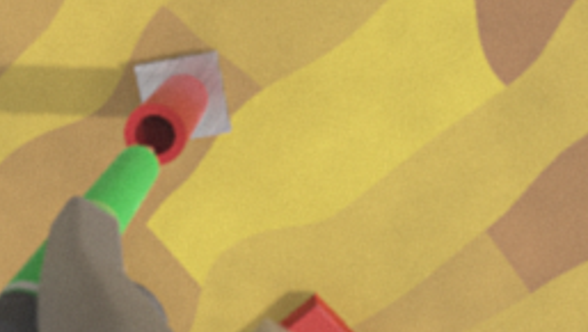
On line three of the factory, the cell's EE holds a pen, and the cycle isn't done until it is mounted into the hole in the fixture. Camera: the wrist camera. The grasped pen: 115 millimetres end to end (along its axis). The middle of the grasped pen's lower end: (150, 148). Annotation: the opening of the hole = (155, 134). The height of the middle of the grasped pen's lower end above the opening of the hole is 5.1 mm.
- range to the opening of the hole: 21.4 cm
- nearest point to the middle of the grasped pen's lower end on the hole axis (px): (151, 139)
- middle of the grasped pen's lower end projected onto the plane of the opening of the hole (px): (154, 144)
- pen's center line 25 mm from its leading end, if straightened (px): (131, 174)

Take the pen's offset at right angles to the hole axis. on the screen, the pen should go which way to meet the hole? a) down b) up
b

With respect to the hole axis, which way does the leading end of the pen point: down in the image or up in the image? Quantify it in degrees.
0°
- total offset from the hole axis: 2.5 mm
